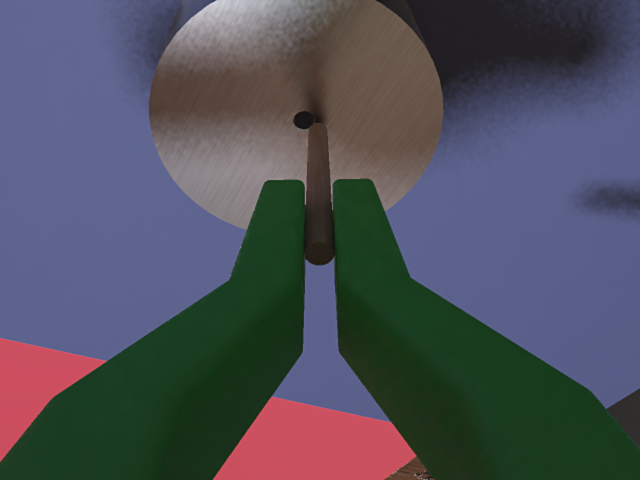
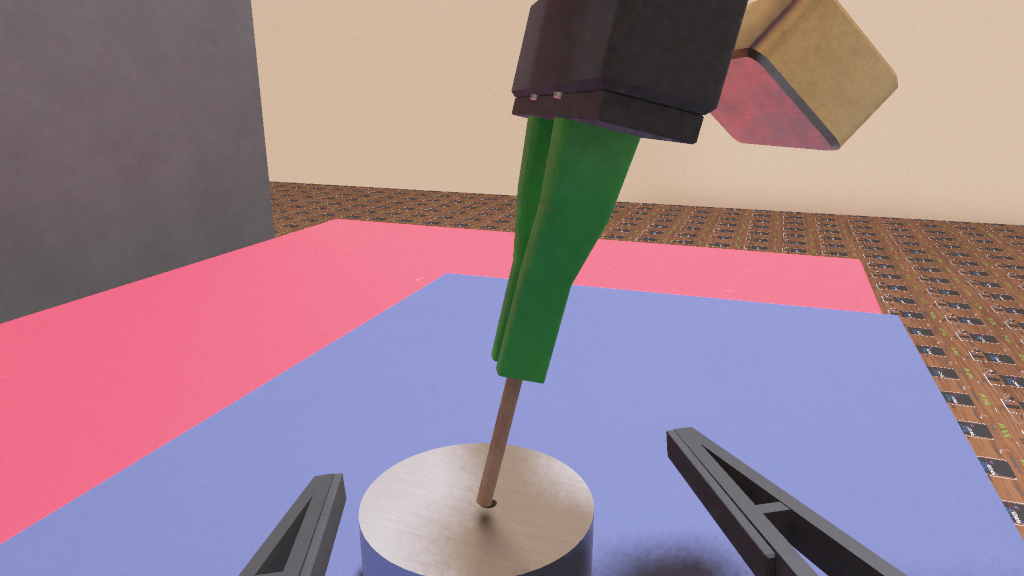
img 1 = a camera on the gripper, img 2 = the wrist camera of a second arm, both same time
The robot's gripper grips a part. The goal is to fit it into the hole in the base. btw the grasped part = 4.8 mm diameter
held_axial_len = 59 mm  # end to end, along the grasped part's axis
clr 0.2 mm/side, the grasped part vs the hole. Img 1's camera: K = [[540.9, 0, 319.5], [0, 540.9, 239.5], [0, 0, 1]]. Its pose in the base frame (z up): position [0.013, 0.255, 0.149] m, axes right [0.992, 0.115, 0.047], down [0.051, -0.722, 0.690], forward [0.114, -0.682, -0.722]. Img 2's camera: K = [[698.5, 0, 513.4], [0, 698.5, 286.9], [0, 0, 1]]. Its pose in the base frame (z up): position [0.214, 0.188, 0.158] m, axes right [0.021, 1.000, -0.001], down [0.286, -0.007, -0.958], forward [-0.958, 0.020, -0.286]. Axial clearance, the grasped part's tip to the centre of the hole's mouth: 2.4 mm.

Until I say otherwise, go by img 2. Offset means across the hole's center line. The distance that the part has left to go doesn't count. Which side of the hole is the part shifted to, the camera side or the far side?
The camera side, 3.5 mm.
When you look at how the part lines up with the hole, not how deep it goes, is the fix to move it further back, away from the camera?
Yes
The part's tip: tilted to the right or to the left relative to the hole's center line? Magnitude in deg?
left, 14 deg
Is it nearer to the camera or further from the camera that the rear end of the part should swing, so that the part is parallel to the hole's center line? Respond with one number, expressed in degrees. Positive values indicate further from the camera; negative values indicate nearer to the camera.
-4
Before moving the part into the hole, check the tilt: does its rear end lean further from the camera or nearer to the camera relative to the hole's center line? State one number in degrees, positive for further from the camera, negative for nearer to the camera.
4
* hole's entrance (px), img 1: [304, 120]
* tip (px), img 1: [317, 131]
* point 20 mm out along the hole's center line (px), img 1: [306, 168]
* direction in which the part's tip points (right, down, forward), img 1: [-0.01, -0.50, 0.87]
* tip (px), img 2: [483, 503]
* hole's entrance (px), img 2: [488, 503]
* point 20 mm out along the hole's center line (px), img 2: [487, 446]
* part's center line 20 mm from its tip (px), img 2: [498, 444]
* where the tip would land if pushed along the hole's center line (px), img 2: [483, 509]
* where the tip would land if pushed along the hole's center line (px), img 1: [317, 126]
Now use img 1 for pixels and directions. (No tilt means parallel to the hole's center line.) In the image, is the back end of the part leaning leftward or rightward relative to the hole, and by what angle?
Leftward, 2°
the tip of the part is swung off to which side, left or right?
right
